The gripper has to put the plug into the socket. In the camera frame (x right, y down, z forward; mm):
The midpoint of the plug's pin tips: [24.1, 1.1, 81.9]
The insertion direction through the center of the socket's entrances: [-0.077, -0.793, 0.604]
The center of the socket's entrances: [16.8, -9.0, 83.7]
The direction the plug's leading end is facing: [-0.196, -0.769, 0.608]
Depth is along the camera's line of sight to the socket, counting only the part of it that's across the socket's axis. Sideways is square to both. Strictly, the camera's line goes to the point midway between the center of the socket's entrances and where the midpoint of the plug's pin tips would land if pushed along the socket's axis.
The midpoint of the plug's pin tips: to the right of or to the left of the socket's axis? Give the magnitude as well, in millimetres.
4.5 mm right

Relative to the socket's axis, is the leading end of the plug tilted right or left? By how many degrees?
7° left

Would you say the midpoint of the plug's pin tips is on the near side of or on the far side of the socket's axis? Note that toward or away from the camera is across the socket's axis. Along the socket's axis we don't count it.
far side
